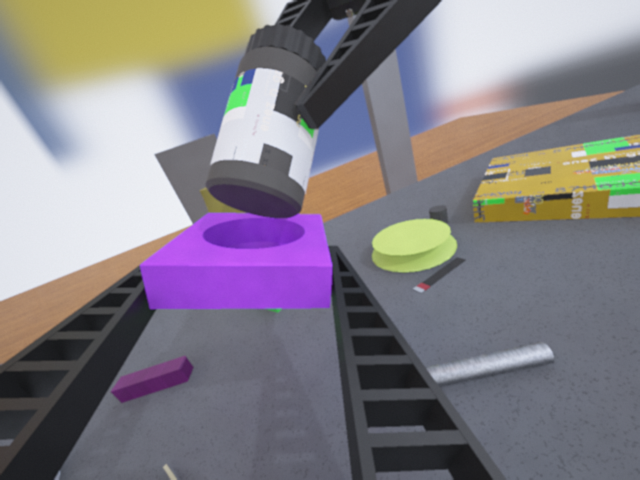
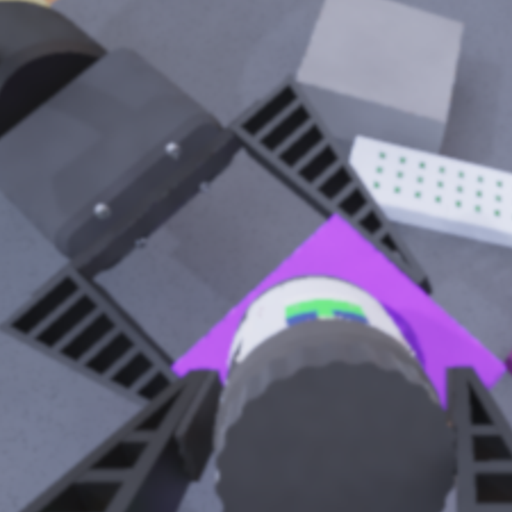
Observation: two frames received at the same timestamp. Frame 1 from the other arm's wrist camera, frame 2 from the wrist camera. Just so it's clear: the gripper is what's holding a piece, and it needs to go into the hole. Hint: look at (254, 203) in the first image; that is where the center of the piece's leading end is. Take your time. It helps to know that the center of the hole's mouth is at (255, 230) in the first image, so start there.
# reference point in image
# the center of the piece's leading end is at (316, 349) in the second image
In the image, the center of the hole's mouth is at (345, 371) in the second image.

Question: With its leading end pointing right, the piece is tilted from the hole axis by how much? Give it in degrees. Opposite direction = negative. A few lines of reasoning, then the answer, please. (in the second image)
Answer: Leading end at (316, 349)
50 mm back along its center line: (330, 413)
If it were straight, that would be at (269, 296)
The difference has a component of 58.9 px right
At about 4.62 px/mm, that's 58.9 / 4.62 = 12.7 mm
Its rear end leans asin(12.7 / 50) = 15° that way, so its leading end points left
Answer: -15
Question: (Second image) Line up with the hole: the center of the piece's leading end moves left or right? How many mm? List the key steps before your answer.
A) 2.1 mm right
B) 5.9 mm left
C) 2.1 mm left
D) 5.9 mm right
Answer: Leading end at (316, 349), hole at (345, 371)
Gap along the axis ≈ 15.8 mm
Pushed straight in, it lands at (327, 360)
Its miss has a component of 18.6 px left
Scale that way ≈ 3.16 px/mm
Offset = 18.6 / 3.16 = 5.9 mm
Answer: D
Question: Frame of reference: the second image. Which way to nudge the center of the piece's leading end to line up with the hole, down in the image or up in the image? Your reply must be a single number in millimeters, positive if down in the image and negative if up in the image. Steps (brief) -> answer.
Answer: Leading end at (316, 349), hole at (345, 371)
Gap along the axis ≈ 15.8 mm
Pushed straight in, it lands at (327, 360)
Its miss has a component of 11.1 px up in the image
Scale that way ≈ 3.06 px/mm
Offset = 11.1 / 3.06 = 3.6 mm
Answer: 3.6
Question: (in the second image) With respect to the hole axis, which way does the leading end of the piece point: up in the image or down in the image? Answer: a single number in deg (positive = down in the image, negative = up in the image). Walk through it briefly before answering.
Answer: Leading end at (316, 349)
50 mm back along its center line: (330, 413)
If it were straight, that would be at (269, 296)
The difference has a component of 107.8 px down in the image
At about 4.44 px/mm, that's 107.8 / 4.44 = 24.3 mm
Its rear end leans asin(24.3 / 50) = 29° that way, so its leading end points up in the image
Answer: -29
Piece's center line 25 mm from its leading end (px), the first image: (265, 156)
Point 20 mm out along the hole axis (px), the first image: (253, 192)
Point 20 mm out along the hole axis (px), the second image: (334, 358)
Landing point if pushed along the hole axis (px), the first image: (256, 235)
